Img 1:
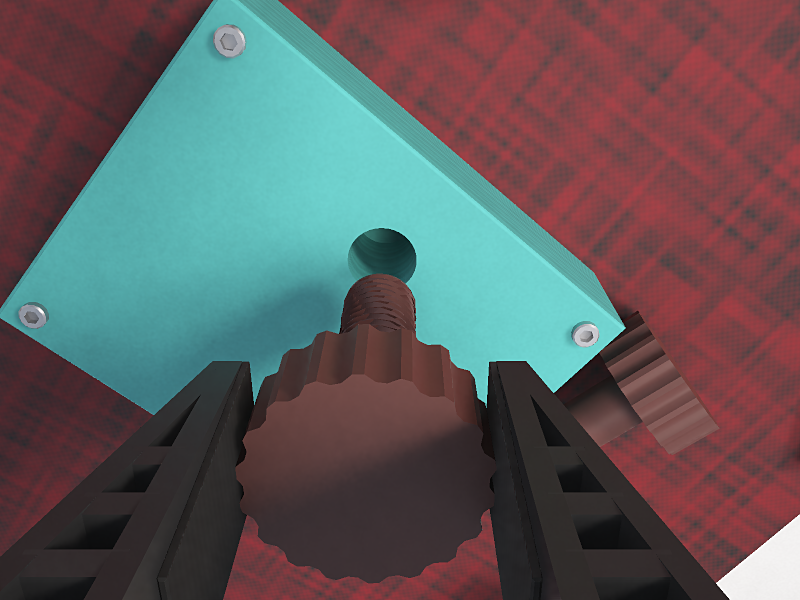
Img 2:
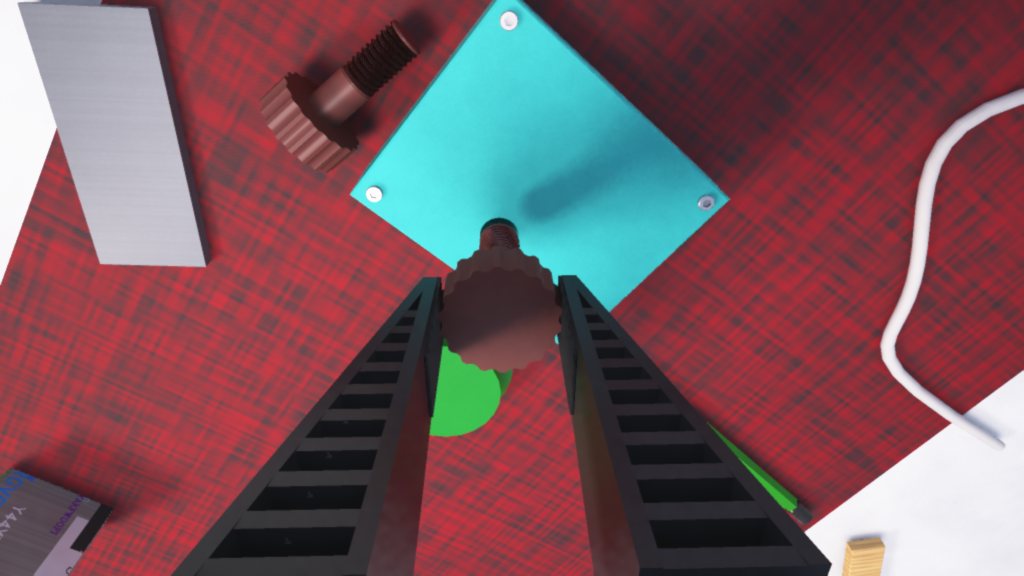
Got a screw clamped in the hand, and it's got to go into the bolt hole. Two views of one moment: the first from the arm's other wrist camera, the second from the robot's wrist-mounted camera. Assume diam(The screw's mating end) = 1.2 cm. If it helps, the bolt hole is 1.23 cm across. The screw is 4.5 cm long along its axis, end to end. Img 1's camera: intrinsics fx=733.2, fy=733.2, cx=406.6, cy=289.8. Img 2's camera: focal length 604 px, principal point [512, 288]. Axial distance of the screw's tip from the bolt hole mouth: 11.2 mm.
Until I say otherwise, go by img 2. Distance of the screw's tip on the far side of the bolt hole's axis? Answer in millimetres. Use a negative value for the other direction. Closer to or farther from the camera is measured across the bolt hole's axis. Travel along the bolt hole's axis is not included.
-3

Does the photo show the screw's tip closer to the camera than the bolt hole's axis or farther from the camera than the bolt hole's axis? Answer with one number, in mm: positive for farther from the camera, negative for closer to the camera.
-3
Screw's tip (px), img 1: [380, 304]
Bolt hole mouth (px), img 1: [382, 260]
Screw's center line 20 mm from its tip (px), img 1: [375, 367]
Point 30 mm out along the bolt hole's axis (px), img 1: [375, 343]
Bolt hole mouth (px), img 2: [499, 235]
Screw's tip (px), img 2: [499, 241]
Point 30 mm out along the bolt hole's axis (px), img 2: [499, 280]
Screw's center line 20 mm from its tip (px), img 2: [499, 272]
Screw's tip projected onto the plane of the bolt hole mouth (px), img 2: [499, 226]
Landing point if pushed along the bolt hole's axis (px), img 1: [382, 276]

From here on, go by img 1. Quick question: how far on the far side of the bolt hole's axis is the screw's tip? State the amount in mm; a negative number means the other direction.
3

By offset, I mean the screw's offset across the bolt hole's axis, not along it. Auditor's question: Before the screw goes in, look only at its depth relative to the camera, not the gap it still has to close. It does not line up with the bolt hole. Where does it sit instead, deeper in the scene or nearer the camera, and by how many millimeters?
Deeper in the scene, 3 mm

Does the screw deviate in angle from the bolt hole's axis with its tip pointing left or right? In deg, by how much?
0 deg

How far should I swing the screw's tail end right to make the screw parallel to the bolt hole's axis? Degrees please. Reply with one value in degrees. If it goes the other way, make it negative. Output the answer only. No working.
0
